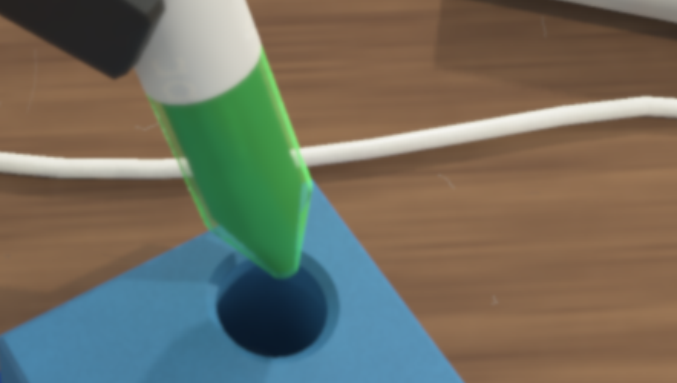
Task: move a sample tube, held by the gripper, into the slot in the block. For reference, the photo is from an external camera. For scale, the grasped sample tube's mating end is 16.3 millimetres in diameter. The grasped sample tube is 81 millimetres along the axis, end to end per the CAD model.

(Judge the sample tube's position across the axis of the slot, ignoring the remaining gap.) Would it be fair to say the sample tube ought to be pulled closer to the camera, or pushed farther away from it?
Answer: pulled

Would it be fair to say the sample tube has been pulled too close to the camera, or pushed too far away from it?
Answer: pushed

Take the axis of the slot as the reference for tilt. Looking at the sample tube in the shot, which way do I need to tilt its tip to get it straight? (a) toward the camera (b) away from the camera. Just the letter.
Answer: b

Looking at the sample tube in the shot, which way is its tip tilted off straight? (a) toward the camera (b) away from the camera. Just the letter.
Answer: a

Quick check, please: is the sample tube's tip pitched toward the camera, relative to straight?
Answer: Yes

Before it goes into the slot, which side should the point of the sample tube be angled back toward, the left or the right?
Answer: It should be angled back toward the left.

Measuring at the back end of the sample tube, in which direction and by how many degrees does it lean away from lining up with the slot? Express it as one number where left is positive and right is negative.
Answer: +27°

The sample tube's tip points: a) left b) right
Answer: b
